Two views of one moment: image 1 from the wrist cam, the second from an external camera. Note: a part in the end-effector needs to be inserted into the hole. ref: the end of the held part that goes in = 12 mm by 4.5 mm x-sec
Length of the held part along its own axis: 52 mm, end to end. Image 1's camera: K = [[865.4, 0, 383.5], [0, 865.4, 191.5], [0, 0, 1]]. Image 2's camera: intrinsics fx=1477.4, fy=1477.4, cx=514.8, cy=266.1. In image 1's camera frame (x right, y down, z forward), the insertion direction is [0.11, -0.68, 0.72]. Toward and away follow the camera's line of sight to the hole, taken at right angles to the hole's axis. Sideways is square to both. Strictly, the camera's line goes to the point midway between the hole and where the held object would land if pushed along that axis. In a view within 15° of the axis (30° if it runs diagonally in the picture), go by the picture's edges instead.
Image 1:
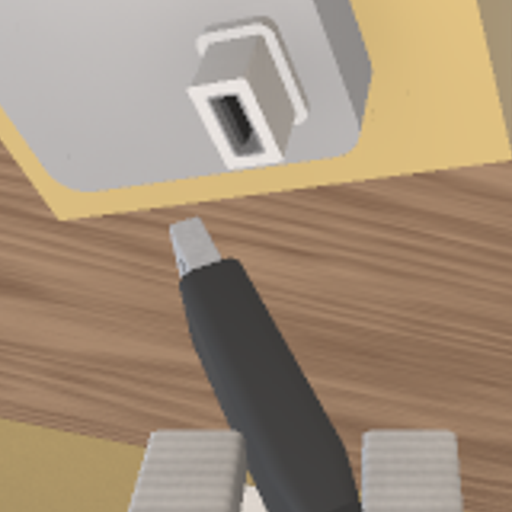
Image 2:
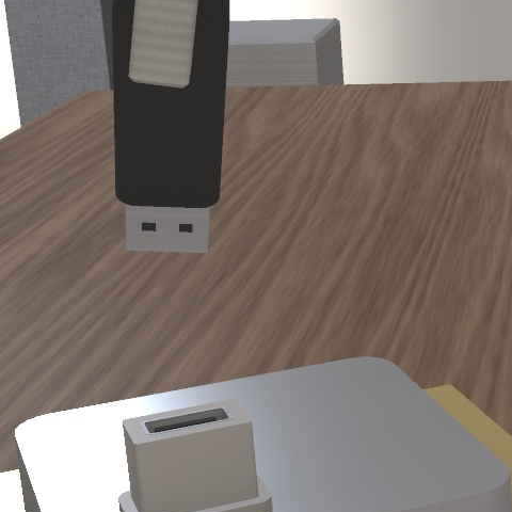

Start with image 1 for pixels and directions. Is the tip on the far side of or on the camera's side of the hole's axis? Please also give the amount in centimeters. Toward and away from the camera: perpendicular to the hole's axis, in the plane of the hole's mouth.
Far side, 0.01 cm
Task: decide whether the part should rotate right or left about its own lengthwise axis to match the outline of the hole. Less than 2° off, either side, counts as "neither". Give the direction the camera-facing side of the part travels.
Left
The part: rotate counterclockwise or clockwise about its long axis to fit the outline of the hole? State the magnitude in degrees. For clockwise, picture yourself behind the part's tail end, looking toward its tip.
Counterclockwise, 15°
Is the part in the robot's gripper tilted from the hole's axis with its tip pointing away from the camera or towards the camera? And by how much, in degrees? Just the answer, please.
Away, 21°
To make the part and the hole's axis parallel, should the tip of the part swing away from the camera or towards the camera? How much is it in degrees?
Towards, 21°
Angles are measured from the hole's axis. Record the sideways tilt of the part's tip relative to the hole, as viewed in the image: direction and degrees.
Left, 27°
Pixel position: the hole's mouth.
[236, 125]
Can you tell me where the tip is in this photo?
[190, 252]
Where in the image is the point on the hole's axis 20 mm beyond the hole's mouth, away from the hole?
[206, 207]
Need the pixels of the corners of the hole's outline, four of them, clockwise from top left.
[208, 99], [236, 94], [262, 151], [236, 155]
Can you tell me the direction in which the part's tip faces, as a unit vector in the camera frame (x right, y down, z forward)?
[-0.45, -0.51, 0.73]
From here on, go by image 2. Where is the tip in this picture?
[167, 241]
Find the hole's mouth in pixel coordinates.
[186, 420]
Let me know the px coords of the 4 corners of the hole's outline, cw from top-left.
[143, 422], [222, 407], [229, 418], [150, 434]
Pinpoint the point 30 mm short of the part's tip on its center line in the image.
[170, 95]
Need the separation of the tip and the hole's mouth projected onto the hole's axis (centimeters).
2.92 cm
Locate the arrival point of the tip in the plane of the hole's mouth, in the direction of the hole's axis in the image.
[186, 420]
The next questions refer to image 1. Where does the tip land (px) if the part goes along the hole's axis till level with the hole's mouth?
[236, 126]
